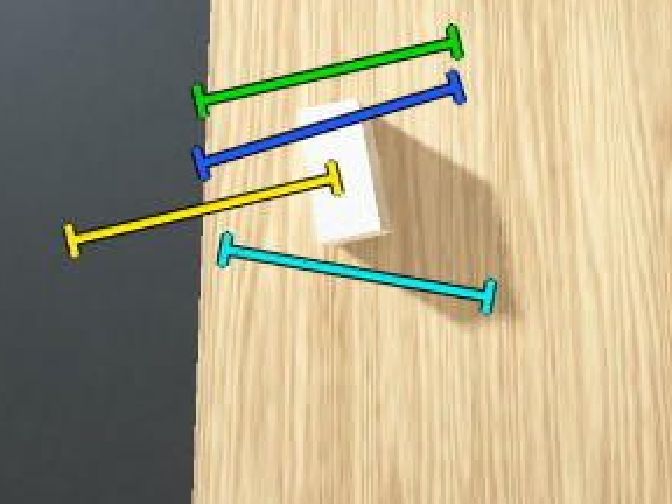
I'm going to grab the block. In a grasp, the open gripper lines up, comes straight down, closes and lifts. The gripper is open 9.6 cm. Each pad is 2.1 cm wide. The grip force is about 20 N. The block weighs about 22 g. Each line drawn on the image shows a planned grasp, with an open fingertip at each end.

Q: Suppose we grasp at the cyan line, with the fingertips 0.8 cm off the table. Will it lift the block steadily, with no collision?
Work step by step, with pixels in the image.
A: Open fingertips: [224, 249] and [488, 296]
Way in: clear.
The fingers overlap it by 1.7 cm from their tips.
They only catch its edge, so the first finger pushes it aside.
Answer: No.
